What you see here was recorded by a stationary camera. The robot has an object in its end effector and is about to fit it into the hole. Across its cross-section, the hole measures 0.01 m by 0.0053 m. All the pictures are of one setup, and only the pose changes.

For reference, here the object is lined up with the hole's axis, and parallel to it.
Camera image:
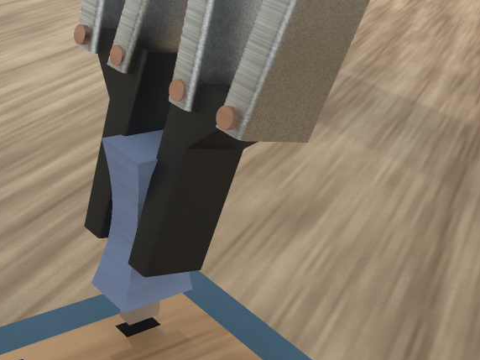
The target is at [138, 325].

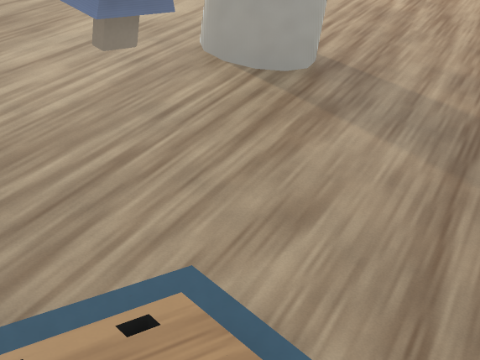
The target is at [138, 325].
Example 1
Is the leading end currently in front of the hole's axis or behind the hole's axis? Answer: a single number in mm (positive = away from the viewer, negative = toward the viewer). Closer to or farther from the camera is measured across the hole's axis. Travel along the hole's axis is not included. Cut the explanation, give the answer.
6.3
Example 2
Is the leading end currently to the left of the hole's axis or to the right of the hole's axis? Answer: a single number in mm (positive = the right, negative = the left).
-11.0
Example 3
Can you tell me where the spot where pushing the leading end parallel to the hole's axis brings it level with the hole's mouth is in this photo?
[94, 307]

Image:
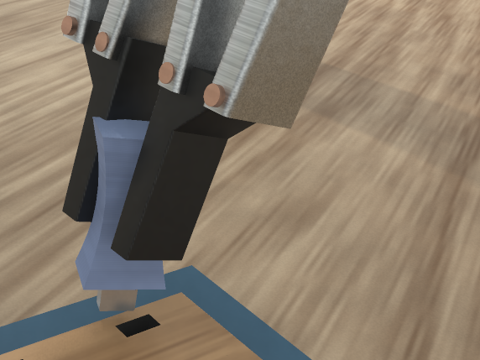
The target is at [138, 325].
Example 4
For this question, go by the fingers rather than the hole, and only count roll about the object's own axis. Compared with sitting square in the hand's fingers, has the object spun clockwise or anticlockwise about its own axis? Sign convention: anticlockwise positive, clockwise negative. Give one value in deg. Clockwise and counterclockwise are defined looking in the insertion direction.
-23
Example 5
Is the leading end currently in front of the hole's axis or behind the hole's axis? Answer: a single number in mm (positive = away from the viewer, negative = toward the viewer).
3.2
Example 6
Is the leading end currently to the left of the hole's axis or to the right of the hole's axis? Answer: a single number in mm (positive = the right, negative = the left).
-6.0
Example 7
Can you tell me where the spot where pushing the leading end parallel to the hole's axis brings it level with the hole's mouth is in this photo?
[114, 315]

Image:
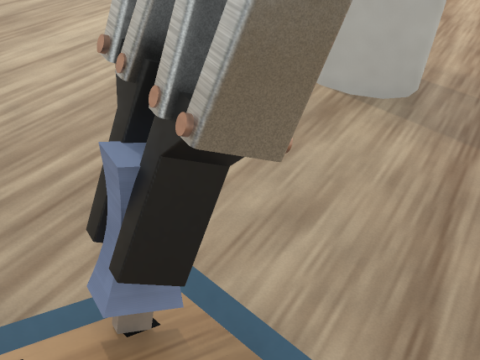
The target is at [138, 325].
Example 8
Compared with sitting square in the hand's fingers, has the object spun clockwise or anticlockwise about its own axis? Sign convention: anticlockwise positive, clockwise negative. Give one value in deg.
0
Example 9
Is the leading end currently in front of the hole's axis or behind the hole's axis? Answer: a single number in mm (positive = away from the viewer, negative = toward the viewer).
-1.4
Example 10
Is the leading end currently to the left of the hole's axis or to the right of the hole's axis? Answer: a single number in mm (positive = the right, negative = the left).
-1.6
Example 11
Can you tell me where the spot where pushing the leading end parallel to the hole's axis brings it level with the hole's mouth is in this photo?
[131, 328]
